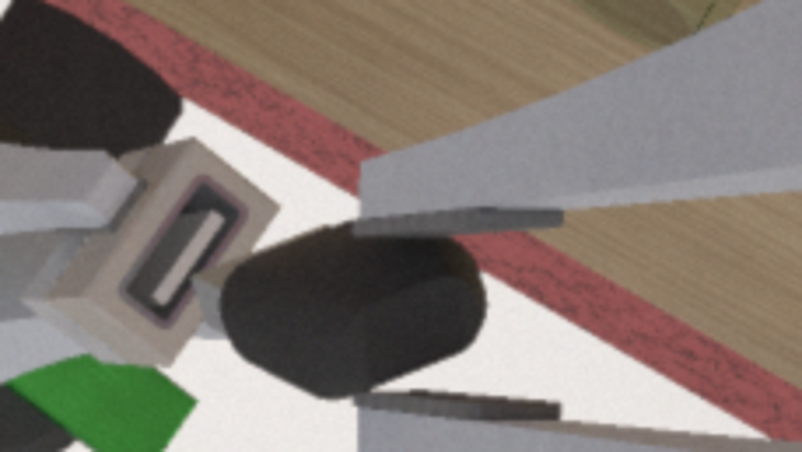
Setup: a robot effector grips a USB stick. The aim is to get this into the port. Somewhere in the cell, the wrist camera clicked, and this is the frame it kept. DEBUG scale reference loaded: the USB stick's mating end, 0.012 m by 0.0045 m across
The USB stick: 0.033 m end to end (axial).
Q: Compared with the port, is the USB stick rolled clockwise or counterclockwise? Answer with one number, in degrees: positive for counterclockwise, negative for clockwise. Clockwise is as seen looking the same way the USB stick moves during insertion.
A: -33
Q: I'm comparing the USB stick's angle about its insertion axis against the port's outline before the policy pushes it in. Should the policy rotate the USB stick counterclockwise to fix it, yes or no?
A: Yes.
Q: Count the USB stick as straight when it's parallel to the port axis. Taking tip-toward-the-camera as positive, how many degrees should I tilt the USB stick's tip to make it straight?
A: 4 degrees
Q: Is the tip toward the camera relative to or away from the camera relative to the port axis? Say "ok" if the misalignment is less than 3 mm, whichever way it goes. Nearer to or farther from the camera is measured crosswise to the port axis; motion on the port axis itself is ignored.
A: ok
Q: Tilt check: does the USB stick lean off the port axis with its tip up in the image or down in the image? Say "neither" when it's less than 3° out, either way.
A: Up
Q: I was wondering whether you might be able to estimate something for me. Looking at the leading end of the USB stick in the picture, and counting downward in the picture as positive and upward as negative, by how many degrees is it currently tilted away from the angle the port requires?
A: -7°
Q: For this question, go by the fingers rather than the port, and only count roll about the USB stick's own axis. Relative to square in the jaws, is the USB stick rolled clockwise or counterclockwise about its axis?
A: Counterclockwise
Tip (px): x=267, y=275
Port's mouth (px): x=183, y=251
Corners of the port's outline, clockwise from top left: x=201, y=180, x=242, y=212, x=165, y=323, x=123, y=291
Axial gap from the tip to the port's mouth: 21.9 mm
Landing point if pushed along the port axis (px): x=182, y=279
